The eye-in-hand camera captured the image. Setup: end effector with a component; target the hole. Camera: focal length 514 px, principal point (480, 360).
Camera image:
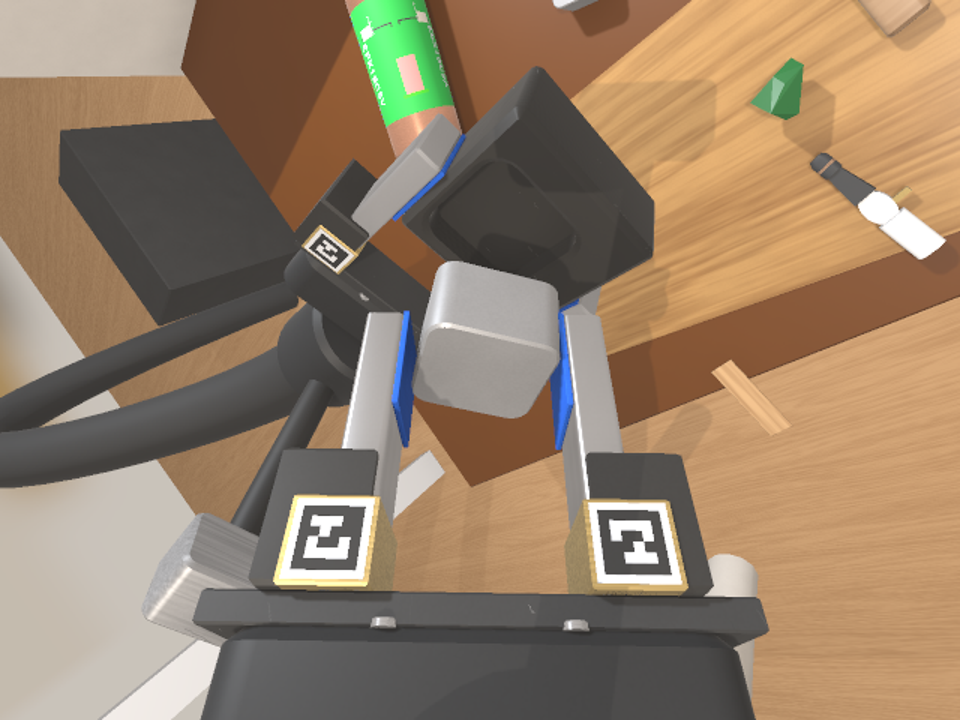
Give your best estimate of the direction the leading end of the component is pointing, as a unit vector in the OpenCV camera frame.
[0.07, -0.78, 0.63]
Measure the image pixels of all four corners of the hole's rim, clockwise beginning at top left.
(418, 226), (498, 153), (585, 244), (500, 298)
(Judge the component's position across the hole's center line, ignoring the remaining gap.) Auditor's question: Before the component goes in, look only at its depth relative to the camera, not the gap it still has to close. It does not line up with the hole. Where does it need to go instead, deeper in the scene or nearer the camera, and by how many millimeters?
Nearer the camera, 5.1 mm
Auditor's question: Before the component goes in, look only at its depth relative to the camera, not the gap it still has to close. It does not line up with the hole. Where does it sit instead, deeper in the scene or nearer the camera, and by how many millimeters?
Deeper in the scene, 5.1 mm
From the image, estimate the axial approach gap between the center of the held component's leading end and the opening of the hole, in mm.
29.5 mm
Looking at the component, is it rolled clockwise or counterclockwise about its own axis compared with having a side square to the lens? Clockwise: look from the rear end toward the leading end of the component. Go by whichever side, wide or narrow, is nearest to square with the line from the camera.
Clockwise
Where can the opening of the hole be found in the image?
(499, 235)
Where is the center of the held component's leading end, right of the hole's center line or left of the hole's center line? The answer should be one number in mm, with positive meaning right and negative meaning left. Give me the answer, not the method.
4.0
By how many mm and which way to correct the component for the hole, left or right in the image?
4.0 mm left
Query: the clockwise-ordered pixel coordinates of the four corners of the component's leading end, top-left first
(442, 257), (560, 286), (523, 358), (422, 335)
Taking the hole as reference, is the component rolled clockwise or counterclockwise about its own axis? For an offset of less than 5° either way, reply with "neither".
Counterclockwise
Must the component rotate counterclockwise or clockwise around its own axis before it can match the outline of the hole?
Clockwise
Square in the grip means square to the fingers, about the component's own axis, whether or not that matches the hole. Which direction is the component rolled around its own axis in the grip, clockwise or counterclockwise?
Clockwise
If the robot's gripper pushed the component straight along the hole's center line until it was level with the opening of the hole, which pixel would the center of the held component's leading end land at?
(506, 251)
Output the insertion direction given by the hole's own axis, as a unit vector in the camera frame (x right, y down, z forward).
[0.23, -0.74, 0.63]
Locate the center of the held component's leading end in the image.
(487, 312)
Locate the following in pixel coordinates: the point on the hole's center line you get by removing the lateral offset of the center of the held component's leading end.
(477, 296)
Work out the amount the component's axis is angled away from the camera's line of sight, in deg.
46°
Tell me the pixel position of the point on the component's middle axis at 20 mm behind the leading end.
(482, 366)
